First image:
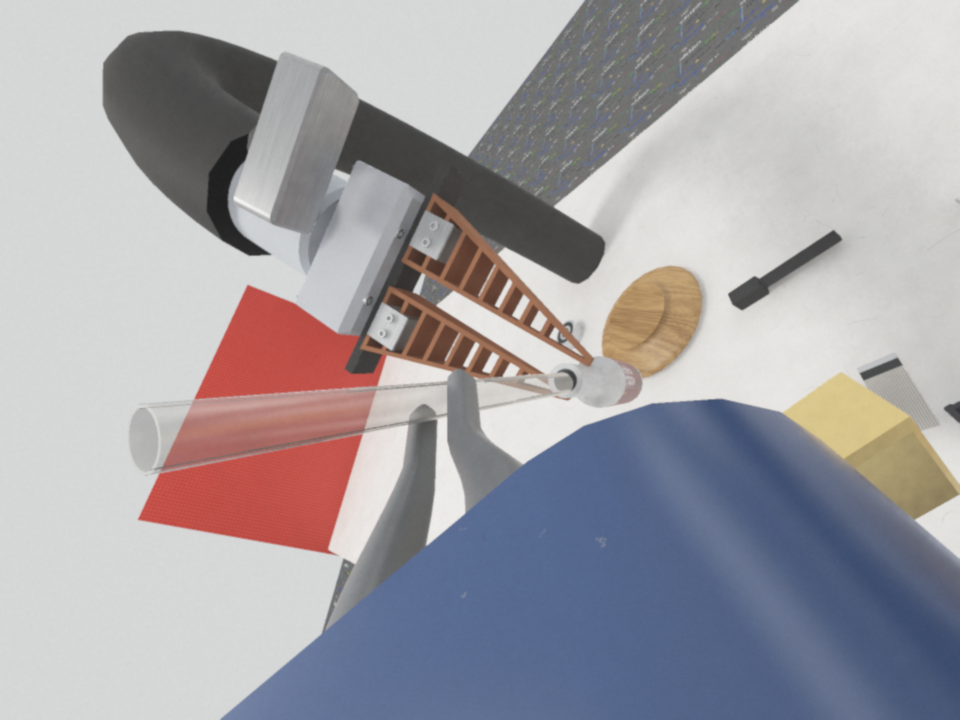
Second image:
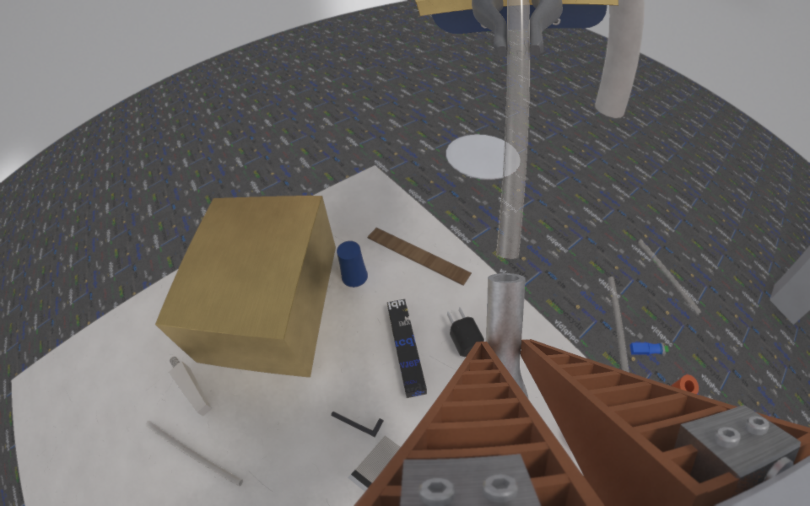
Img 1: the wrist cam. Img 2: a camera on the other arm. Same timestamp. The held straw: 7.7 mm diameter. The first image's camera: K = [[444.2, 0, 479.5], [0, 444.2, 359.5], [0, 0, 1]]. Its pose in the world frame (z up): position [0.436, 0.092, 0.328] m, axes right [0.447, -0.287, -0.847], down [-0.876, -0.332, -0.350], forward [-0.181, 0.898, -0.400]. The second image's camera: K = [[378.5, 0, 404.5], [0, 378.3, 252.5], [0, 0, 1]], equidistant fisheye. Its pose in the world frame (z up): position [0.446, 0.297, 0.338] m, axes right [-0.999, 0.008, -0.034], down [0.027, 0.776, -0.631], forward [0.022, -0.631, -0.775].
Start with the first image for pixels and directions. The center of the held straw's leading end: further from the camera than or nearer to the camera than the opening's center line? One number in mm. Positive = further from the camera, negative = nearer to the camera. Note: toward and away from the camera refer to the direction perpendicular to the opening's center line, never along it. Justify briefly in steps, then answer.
The first image: leading end at (562, 383), opening at (565, 380)
The second image: leading end at (507, 256), opening at (506, 277)
Let g be the gap along the axis, d the offset away from the first image's camera, and s the offset downward in the first image
s ≈ 1.1 mm
In the first image it looks 1.0 mm out along the axis: 0.29 g + 0.96 d - 0.01 s = 1.0
In the second image it looks 7.3 mm out along the axis: 0.97 g - 0.19 d + 0.17 s = 7.3
Solving: g = 7.1 mm, d = -1.1 mm
Final answer: -1.1
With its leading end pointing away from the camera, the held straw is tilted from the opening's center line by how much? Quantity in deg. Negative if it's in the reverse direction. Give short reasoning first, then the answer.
Leading end at (562, 383)
50 mm back along its center line: (491, 393)
If it were straight, that would be at (501, 382)
The difference has a component of 10.8 px further from the camera
At about 3.63 px/mm, that's 10.8 / 3.63 = 3.0 mm
Its back end leans asin(3.0 / 50) = 3° that way, so its leading end points nearer to the camera
Final answer: -3
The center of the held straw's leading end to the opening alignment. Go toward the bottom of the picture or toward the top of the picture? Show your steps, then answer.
Leading end at (562, 383), opening at (565, 380)
Gap along the axis ≈ 7.2 mm
Pushed straight in, it lands at (568, 383)
Its miss has a component of 3.1 px toward the bottom of the picture
Scale that way ≈ 2.77 px/mm
Offset = 3.1 / 2.77 = 1.1 mm
Final answer: Up
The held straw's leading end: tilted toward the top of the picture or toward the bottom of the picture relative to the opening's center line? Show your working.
Leading end at (562, 383)
50 mm back along its center line: (491, 393)
If it were straight, that would be at (501, 382)
The difference has a component of 11.3 px toward the bottom of the picture
At about 4.03 px/mm, that's 11.3 / 4.03 = 2.8 mm
Its back end leans asin(2.8 / 50) = 3° that way, so its leading end points toward the top of the picture
Final answer: Up
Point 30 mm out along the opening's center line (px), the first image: (536, 379)
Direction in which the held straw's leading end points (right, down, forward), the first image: [0.52, 0.00, 0.86]
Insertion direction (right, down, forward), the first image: [0.46, 0.05, 0.88]
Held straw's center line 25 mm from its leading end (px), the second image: (513, 181)
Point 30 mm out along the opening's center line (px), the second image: (507, 188)
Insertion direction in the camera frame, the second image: [0.03, 0.98, 0.19]
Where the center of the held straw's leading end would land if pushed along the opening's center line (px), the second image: (506, 276)
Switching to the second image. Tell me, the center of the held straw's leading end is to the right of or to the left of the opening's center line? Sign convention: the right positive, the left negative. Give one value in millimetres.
0.1
